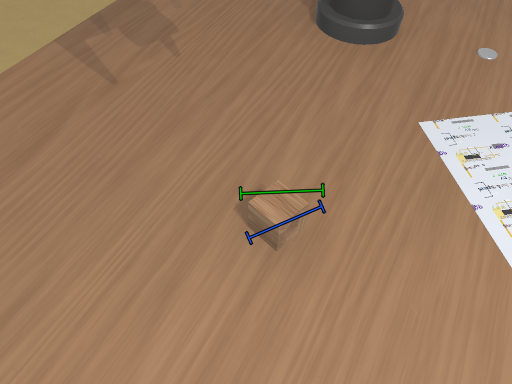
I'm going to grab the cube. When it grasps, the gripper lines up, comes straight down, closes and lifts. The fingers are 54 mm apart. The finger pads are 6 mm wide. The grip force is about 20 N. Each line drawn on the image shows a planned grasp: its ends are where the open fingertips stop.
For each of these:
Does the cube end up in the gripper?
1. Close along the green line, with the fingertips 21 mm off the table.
No
